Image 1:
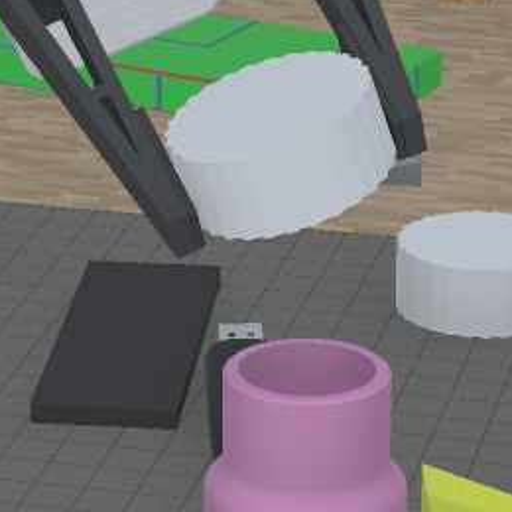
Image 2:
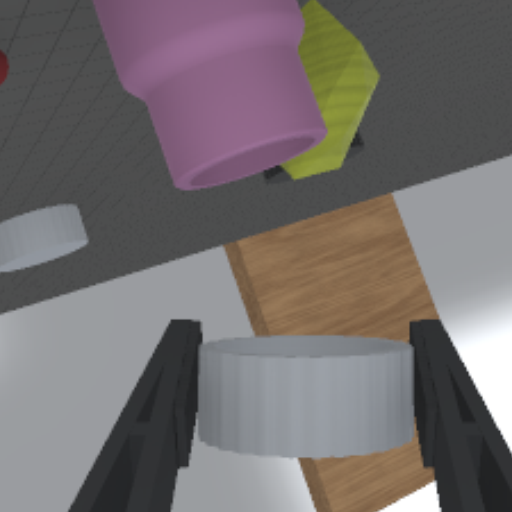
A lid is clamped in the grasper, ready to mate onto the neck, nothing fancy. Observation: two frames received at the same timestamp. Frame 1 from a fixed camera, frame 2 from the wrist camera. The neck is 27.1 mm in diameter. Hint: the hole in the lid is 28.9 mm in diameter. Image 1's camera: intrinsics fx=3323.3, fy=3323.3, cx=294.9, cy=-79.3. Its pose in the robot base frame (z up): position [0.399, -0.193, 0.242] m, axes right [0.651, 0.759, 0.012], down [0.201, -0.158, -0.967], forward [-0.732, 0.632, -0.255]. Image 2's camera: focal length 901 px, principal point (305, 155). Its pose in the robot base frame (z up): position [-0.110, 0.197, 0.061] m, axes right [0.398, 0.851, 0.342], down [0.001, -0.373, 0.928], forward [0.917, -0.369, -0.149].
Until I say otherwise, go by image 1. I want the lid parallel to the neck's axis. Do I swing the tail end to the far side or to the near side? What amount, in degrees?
Far side, 9°

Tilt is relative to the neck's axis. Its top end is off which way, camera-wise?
Toward the camera.

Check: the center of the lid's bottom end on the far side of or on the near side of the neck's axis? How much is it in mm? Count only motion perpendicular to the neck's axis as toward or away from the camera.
Far side, 1.8 mm

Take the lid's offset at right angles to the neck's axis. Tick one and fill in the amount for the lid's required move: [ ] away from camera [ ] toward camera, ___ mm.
Toward camera, 1.8 mm
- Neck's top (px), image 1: (307, 368)
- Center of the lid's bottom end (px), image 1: (293, 180)
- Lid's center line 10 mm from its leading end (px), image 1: (274, 127)
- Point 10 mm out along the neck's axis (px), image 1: (307, 310)
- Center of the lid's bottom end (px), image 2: (305, 344)
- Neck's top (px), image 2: (252, 162)
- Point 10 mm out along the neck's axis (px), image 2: (273, 217)
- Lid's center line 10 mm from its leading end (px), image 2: (305, 408)
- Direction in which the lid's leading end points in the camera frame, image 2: [0.00, -0.99, 0.10]
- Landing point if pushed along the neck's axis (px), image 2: (241, 163)
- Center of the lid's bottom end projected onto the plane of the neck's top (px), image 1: (291, 364)

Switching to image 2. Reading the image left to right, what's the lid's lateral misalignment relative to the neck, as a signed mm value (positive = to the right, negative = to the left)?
-2.0 mm

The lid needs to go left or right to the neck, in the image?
Right
